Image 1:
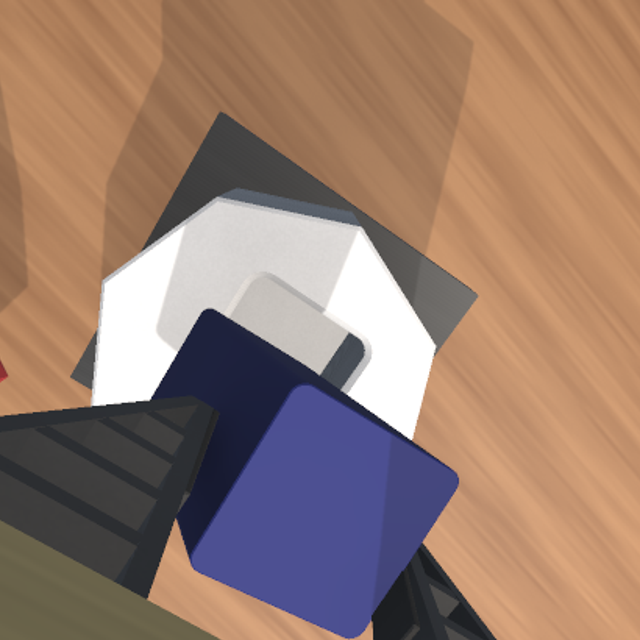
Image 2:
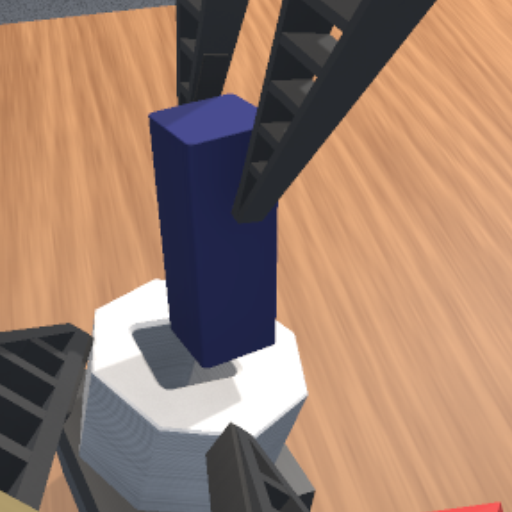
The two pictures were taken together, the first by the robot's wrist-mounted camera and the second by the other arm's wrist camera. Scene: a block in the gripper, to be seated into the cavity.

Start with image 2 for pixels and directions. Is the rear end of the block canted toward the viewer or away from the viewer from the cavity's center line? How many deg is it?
away, 2 deg
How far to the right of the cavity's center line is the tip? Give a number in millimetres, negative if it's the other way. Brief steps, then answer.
Tip at [222, 335], cavity at [185, 349]
Gap along the axis ≈ 13.4 mm
Pushed straight in, it lands at [214, 359]
Its miss has a component of 30.7 px to the right
Scale that way ≈ 2.49 px/mm
Offset = 30.7 / 2.49 = 12.3 mm
So: 12.3
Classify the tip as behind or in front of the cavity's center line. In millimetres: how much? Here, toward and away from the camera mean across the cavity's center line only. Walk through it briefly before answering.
Image 2: tip at [222, 335], cavity at [185, 349]
Image 1: tip at [228, 393], cavity at [279, 366]
Let g be the gap along the axis, d the offset away from image 2's camera, and s the offset to the right in image 2
s ≈ 12.3 mm
In image 2 it looks 9.2 mm out along the axis: 0.74 g + 0.68 d - 0.02 s = 9.2
In image 1 it looks 8.6 mm out along the axis: 0.26 g + 0.85 d + 0.47 s = 8.6
Solving: g = 13.5 mm, d = -0.8 mm
So: in front, 0.8 mm
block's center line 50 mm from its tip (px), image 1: [275, 452]
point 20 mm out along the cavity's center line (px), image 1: [275, 387]
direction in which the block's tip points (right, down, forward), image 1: [-0.30, -0.31, 0.90]
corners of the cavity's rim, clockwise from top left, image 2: [129, 327], [204, 314], [241, 372], [163, 388]
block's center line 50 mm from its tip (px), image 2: [216, 218]
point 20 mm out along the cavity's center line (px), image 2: [195, 312]
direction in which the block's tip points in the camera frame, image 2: [0.07, 0.76, 0.65]
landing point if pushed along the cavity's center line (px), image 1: [233, 378]
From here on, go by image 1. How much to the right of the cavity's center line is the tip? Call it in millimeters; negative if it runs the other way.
-10.5
